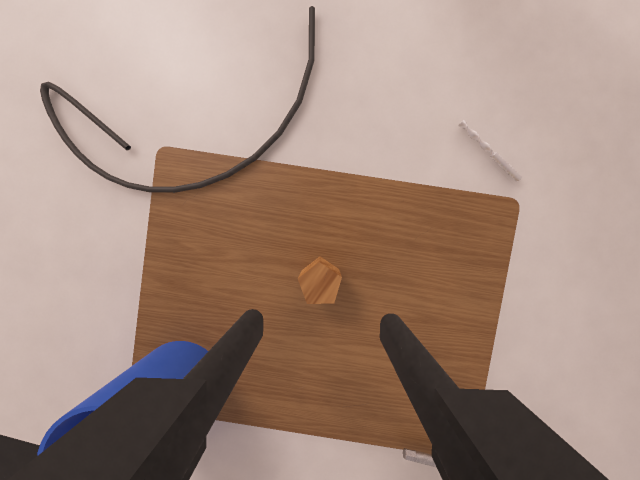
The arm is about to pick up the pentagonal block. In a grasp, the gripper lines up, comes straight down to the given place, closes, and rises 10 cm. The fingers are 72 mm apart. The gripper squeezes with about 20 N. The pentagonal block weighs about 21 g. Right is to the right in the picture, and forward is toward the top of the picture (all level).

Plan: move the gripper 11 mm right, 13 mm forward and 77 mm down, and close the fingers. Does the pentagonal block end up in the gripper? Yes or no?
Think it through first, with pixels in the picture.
Open fingertips: (295, 279) and (373, 281)
Their height above the table: 12 mm
Way in: clear.
The fingers overlap it by 29 mm from their tips.
Width at the pads: 33 mm
Once gripped, the pads press on it about 20° from head-on.
Weight: about 21 g
Center of mass: (320, 279), 1 mm horizontally from the middle of where it's gripped
The pads can hold that.
Answer: Yes

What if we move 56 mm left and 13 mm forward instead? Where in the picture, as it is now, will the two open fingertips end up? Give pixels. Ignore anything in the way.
(174, 304) and (289, 308)

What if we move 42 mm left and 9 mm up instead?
(189, 331) and (310, 335)
